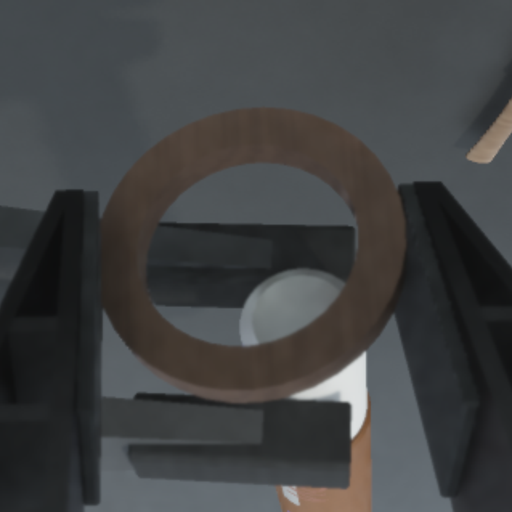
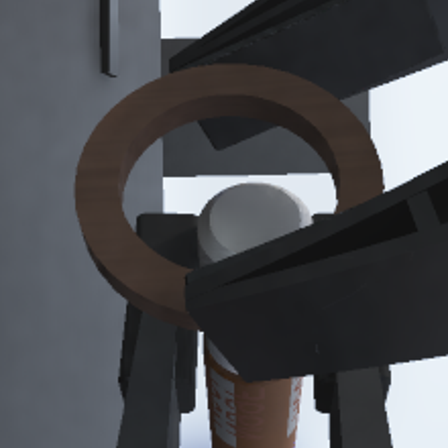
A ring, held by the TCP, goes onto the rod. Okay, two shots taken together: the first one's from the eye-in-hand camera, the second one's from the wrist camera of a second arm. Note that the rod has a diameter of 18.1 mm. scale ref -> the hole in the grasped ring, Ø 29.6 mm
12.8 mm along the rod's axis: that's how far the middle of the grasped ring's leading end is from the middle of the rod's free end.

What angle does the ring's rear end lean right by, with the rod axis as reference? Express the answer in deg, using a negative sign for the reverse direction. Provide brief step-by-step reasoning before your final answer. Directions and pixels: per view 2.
Leading end at (229, 198)
10 mm back along its center line: (228, 156)
If it were straight, that would be at (228, 151)
The difference has a component of 0.5 px right
At about 7.74 px/mm, that's 0.5 / 7.74 = 0.1 mm
Its rear end leans asin(0.1 / 10) = 1° that way, so its leading end points left
=> 1
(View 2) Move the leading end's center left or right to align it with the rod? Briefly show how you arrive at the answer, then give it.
Leading end at (229, 198), rod at (255, 218)
Gap along the axis ≈ 12.8 mm
Pushed straight on, it lands at (231, 251)
Its miss has a component of 24.5 px left
Scale that way ≈ 6.63 px/mm
Offset = 24.5 / 6.63 = 3.7 mm
=> right
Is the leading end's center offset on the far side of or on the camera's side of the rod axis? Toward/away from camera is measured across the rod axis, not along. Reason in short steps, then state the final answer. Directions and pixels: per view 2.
View 2: leading end at (229, 198), rod at (255, 218)
View 1: leading end at (251, 257), rod at (301, 319)
Let g be the gap along the axis, d the offset away from view 2's camera, and s the offset to the right in view 2
s ≈ -3.7 mm
In view 2 it looks 2.8 mm out along the axis: 0.6 g + 0.8 d + 0.02 s = 2.8
In view 1 it looks -5.5 mm across the axis (right is positive): 0.99 d - 0.14 s = -5.5
Solving: g = 12.9 mm, d = -6.1 mm
=> camera's side
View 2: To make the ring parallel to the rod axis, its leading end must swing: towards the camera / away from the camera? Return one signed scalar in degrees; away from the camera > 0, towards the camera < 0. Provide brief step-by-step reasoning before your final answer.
If it were straight, the ring would be seen about 38° from end-on
It's seen about 34° from end-on
Its rear end leans 38 - 34 = 4° towards the camera, so its leading end points away from the camera
=> -4
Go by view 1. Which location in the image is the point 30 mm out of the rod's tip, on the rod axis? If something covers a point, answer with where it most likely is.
(288, 222)
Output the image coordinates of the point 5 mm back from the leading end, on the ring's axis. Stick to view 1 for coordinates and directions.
(245, 241)
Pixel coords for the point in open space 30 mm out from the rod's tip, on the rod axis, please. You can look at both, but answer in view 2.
(255, 78)
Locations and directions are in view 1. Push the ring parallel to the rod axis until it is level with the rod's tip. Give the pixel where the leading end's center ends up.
(259, 296)
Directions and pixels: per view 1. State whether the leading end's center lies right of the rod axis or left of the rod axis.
left
